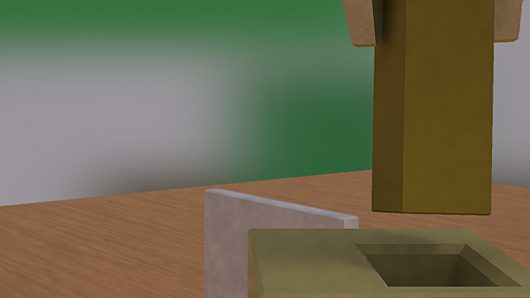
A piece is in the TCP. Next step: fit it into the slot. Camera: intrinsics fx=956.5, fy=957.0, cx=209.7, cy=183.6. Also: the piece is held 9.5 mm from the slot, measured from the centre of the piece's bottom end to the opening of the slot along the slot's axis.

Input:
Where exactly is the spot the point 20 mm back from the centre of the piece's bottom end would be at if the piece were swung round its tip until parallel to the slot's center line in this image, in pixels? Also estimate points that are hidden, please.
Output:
(429, 120)
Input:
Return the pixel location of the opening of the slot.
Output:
(429, 263)
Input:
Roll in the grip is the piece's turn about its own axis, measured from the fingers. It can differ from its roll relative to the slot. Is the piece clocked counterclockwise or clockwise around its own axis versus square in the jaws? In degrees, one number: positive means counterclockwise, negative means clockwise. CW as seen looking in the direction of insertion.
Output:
21.3
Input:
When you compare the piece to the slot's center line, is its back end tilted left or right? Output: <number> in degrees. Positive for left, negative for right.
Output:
0.6
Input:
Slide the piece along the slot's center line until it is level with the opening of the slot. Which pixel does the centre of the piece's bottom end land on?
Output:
(425, 256)
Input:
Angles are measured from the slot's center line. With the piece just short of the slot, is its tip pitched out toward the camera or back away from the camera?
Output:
Out toward the camera
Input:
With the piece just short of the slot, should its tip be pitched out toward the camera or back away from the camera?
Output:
Back away from the camera
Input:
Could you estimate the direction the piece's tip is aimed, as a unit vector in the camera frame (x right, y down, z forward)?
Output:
[-0.02, 1.00, -0.02]
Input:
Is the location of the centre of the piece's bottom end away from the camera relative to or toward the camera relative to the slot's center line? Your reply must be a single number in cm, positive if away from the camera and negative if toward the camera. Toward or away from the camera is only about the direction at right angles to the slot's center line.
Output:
0.60
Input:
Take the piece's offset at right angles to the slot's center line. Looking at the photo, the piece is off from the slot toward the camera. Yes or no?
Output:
No
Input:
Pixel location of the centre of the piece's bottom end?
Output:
(426, 213)
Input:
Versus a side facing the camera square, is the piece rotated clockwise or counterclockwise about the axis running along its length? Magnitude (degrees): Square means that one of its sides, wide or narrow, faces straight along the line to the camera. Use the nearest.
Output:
Counterclockwise, 13.9 degrees
